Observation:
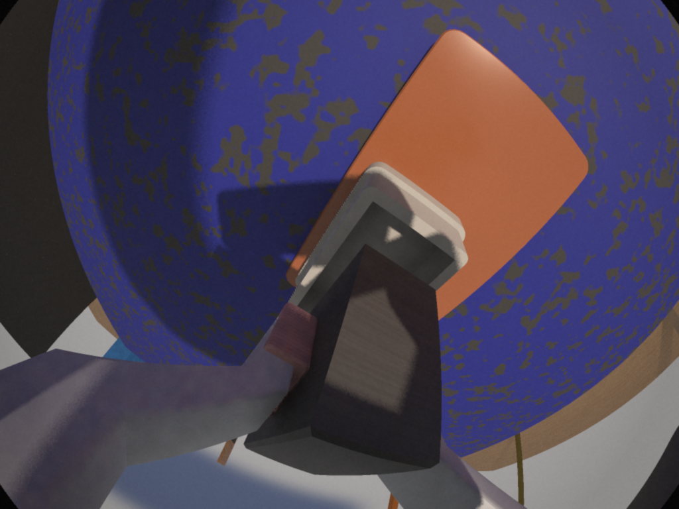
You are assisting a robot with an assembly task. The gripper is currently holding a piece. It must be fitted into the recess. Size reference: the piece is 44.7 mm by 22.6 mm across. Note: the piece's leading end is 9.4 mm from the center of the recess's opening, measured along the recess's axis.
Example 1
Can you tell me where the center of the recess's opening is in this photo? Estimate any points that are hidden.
(365, 287)
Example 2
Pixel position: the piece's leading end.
(356, 312)
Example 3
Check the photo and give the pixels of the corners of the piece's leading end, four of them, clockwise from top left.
(367, 246), (430, 287), (348, 355), (299, 328)
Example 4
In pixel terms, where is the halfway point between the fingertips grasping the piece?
(339, 364)
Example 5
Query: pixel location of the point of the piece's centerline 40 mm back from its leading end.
(320, 441)
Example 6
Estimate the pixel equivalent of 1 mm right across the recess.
3.1
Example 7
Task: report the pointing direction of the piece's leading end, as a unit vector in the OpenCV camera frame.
[0.22, -0.53, 0.82]
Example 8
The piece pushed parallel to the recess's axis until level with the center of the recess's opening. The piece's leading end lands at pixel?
(361, 292)
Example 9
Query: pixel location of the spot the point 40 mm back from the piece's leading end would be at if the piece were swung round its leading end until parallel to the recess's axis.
(320, 441)
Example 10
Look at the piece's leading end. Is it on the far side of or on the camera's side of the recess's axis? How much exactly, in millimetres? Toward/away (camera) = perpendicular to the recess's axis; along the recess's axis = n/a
far side, 2 mm
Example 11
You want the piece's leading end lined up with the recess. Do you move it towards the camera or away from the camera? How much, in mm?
towards, 2 mm
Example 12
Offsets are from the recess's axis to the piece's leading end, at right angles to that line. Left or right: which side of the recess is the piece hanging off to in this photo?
left
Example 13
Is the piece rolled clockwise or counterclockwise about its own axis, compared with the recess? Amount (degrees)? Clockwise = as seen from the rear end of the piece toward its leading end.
0 degrees
